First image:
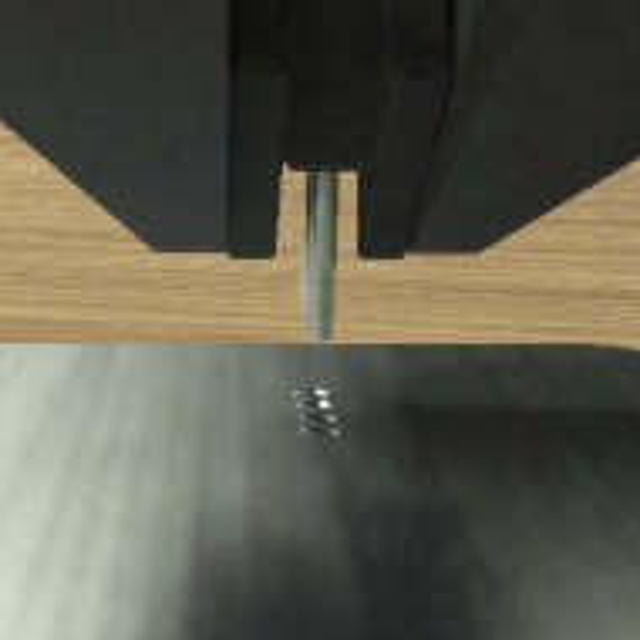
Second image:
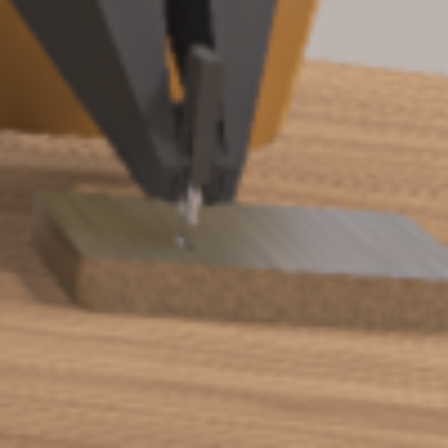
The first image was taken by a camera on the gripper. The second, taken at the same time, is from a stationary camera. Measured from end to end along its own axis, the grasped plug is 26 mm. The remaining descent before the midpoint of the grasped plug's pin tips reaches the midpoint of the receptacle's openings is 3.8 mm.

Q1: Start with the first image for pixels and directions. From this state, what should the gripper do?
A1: It's lined up and straight, so push it straight in.
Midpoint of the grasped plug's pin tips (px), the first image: (316, 322)
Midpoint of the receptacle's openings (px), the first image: (314, 411)
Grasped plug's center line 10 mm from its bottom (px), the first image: (323, 60)
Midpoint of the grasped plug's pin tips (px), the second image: (187, 217)
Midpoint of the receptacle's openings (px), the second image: (184, 241)
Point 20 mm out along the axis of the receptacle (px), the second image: (199, 116)
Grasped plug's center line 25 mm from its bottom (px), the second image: (205, 61)
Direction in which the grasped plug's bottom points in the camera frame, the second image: [-0.12, 0.98, 0.18]
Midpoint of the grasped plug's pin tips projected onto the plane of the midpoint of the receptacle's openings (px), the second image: (185, 241)
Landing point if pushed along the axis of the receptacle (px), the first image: (313, 410)
